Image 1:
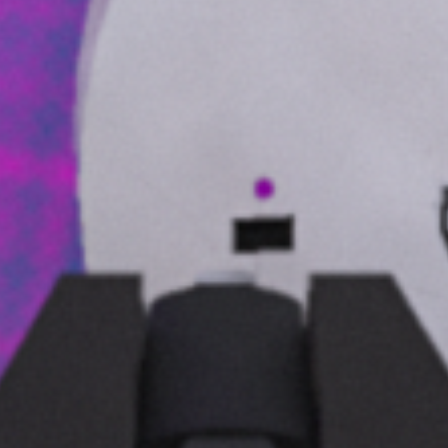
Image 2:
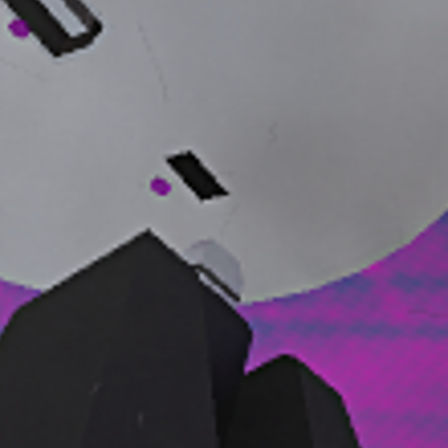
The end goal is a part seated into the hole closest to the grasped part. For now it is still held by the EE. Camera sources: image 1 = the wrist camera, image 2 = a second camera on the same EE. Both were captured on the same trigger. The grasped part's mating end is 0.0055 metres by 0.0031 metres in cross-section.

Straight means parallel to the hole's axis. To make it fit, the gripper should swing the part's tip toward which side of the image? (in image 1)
Left
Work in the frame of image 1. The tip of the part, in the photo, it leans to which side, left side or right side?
right
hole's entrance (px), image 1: [263, 234]
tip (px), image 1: [224, 282]
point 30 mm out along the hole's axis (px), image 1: [331, 413]
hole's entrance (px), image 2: [196, 176]
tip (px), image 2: [217, 251]
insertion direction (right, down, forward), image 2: [0.37, -0.59, 0.72]
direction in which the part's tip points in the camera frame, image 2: [0.28, -0.68, 0.67]
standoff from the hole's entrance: 5.5 mm
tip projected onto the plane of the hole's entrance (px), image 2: [237, 205]
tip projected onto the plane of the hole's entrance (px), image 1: [216, 254]
